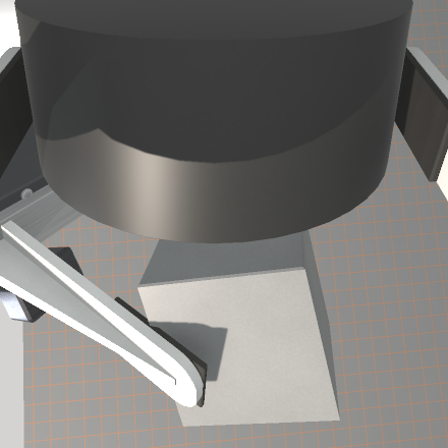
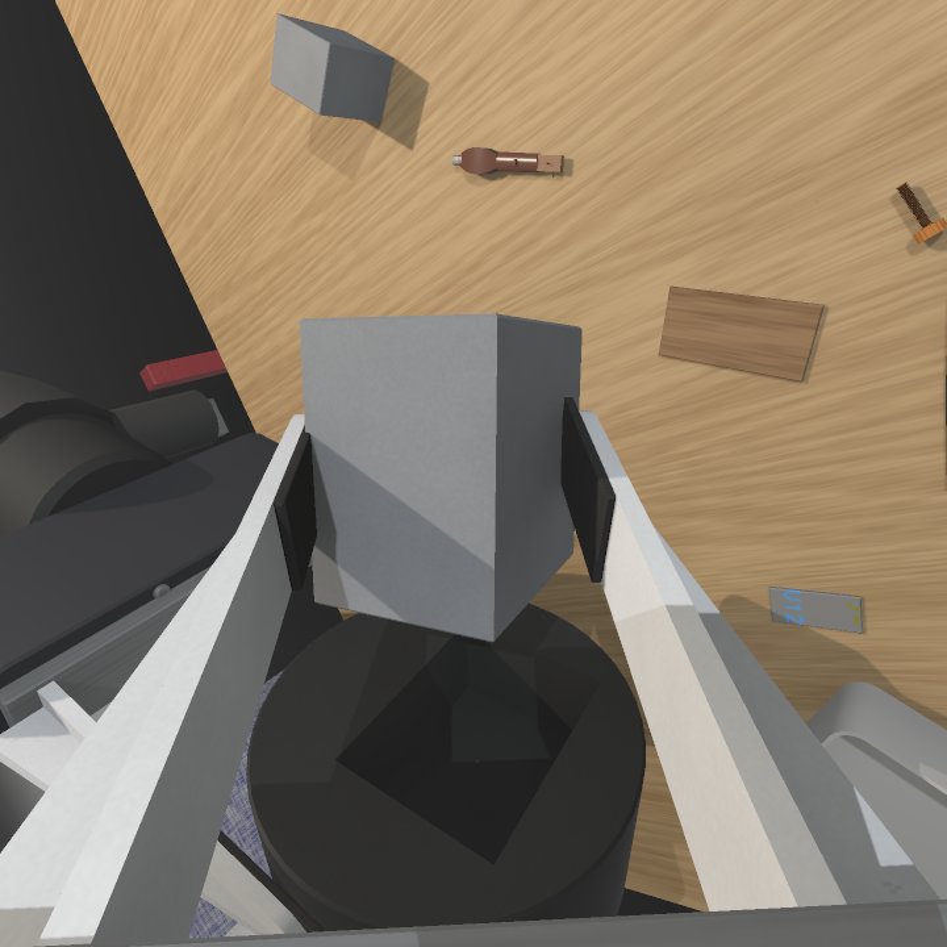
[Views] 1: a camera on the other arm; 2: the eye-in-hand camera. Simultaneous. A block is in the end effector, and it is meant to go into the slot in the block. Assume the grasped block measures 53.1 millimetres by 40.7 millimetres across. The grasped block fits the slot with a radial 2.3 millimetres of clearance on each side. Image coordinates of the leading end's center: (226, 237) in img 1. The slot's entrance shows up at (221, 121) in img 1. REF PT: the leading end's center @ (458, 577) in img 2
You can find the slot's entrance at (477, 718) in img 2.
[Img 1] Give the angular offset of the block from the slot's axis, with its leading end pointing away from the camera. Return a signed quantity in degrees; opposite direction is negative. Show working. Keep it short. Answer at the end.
Leading end at (226, 237)
50 mm back along its center line: (257, 354)
If it were straight, that would be at (224, 342)
The difference has a component of 15.3 px towards the camera
At about 2.4 px/mm, that's 15.3 / 2.4 = 6.4 mm
Its rear end leans asin(6.4 / 50) = 7° that way, so its leading end points away from the camera
=> 7
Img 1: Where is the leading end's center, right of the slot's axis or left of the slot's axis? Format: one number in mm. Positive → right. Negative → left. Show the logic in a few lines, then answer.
Leading end at (226, 237), slot at (221, 121)
Gap along the axis ≈ 42.0 mm
Pushed straight in, it lands at (227, 129)
Its miss has a component of 6.2 px right
Scale that way ≈ 3.14 px/mm
Offset = 6.2 / 3.14 = 2.0 mm
=> 2.0
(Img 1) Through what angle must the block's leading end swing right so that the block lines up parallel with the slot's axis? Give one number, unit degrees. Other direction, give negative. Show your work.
Leading end at (226, 237)
50 mm back along its center line: (257, 354)
If it were straight, that would be at (224, 342)
The difference has a component of 32.5 px right
At about 2.65 px/mm, that's 32.5 / 2.65 = 12.3 mm
Its rear end leans asin(12.3 / 50) = 14° that way, so its leading end points left
=> 14
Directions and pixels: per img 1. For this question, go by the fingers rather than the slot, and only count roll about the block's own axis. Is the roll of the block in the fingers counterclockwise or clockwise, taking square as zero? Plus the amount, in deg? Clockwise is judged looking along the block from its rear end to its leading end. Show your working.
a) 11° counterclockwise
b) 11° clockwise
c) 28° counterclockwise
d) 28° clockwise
Across its leading end, its midline runs from (156, 246) to (300, 228)
Square in the fingers, that would run from (172, 226) to (292, 251)
So it's rolled about 28° clockwise
=> d
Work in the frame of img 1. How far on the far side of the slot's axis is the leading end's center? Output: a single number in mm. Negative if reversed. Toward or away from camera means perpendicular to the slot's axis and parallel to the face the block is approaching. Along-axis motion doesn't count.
-5.7
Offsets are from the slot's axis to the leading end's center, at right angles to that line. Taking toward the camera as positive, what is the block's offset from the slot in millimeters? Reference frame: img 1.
5.7 mm
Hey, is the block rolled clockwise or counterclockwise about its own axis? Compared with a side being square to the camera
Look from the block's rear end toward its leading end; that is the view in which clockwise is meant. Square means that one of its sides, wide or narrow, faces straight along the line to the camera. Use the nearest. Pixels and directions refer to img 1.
Counterclockwise
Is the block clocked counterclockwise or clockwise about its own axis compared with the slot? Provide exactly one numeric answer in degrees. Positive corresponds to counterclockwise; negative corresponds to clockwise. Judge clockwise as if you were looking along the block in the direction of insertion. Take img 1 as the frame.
8
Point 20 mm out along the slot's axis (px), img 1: (220, 174)
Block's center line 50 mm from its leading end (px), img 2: (457, 360)
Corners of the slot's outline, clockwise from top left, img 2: (466, 622), (601, 681), (493, 864), (334, 760)
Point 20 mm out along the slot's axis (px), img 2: (475, 661)
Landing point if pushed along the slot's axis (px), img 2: (462, 703)
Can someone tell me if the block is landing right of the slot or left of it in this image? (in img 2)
It's landing left of it.
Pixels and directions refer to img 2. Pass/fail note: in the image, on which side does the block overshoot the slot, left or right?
Left
